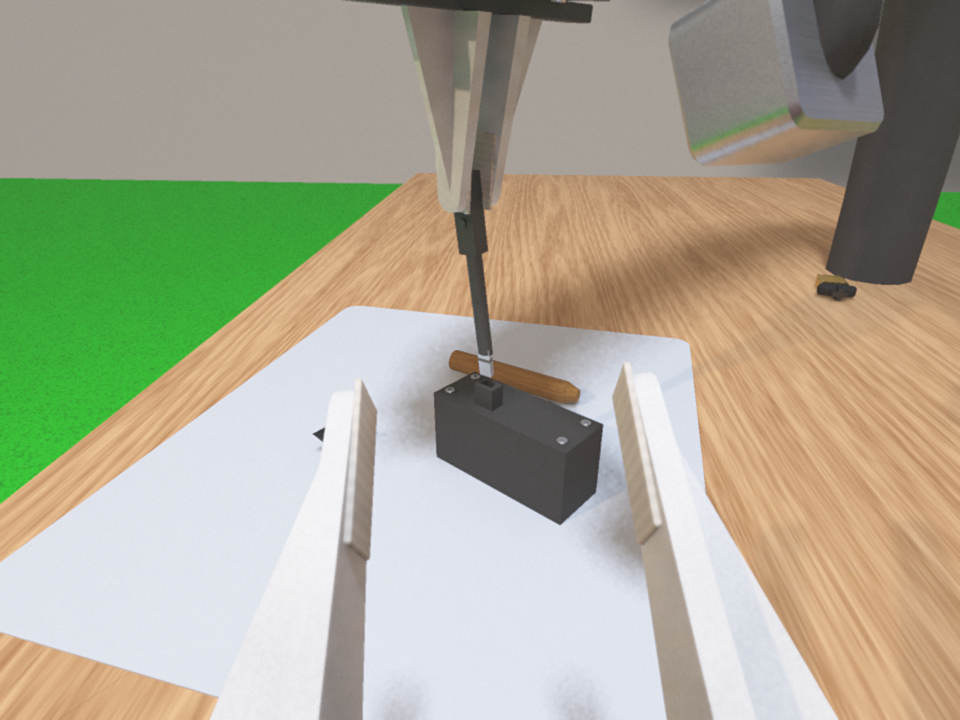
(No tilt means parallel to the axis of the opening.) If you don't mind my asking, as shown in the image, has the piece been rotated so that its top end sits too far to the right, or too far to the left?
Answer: Its top end sits 6° too far to the left.
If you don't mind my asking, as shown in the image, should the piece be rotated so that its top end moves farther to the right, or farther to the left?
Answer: Its top end should move 6° farther to the right.
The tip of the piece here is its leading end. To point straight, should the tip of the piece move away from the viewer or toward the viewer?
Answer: toward
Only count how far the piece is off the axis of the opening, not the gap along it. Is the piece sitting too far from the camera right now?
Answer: No
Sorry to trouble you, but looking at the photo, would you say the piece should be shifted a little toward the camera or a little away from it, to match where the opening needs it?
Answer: away
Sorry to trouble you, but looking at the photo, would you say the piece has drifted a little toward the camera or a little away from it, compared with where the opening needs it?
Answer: toward
